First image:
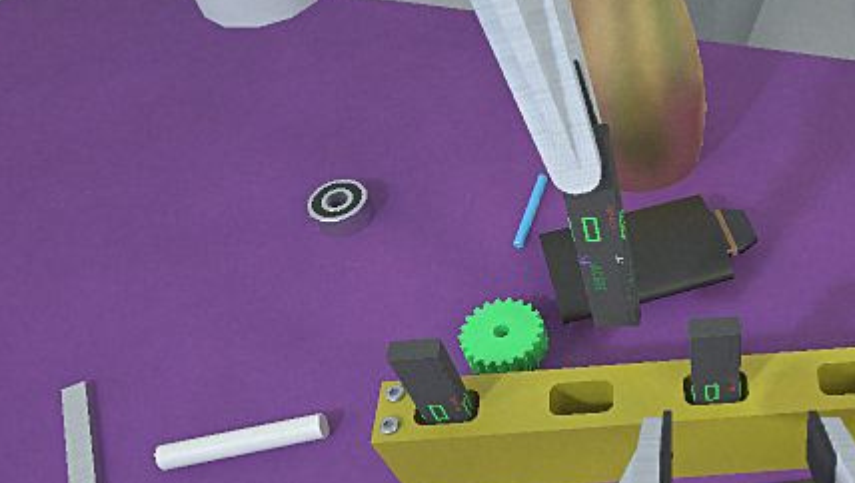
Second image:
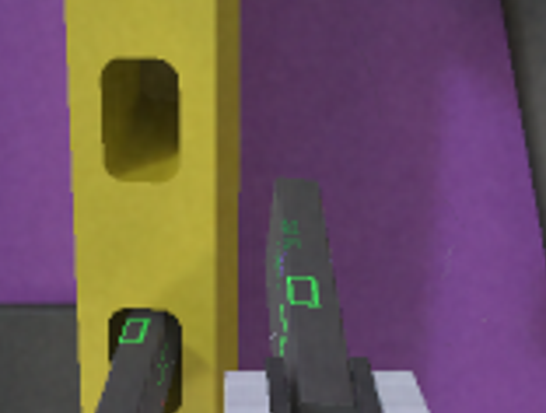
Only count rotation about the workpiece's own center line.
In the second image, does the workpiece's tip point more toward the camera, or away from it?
Away

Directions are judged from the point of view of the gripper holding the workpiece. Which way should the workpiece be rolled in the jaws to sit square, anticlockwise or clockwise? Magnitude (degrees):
Anticlockwise, 6°

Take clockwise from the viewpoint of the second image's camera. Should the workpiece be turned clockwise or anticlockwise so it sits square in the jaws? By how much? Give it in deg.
Anticlockwise, 6°

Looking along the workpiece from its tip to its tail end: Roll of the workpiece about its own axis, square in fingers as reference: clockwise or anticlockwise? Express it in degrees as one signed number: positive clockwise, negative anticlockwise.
-6

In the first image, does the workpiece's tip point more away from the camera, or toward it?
Away

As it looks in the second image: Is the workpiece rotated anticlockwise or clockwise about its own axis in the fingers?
Clockwise
